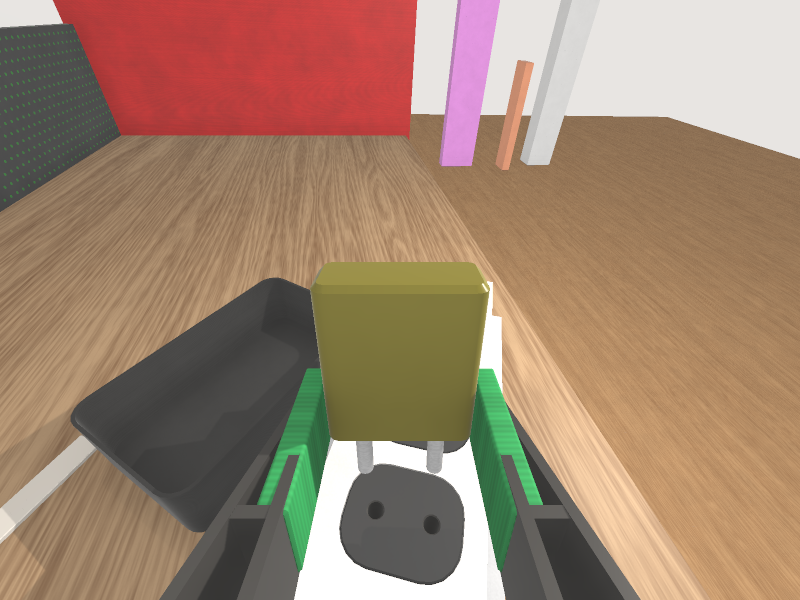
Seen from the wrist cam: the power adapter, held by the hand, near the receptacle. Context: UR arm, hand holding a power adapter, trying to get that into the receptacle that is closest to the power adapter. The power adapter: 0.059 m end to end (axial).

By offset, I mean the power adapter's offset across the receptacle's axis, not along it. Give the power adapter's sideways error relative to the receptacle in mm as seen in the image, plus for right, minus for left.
-2.7 mm
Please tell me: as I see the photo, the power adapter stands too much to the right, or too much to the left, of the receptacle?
Too much to the left
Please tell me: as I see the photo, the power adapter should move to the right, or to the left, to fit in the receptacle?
To the right
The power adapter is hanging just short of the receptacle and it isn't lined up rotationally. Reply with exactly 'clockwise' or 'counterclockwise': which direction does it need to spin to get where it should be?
clockwise
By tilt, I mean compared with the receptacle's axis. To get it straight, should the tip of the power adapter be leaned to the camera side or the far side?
Lean it 11° to the far side.
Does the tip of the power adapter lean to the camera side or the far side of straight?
It leans to the camera side, by 11°.
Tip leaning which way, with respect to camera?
Toward the camera.
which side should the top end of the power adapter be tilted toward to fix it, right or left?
right
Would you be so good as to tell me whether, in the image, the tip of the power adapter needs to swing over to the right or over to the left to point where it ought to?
It needs to swing 4° over to the left.
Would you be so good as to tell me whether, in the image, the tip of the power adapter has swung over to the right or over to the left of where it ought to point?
It has swung 4° over to the right.
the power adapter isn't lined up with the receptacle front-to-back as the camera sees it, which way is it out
back, away from the camera
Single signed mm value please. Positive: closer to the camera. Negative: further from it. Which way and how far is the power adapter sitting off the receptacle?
-1.7
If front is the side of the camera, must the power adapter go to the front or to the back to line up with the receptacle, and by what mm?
To the front, 1.7 mm.
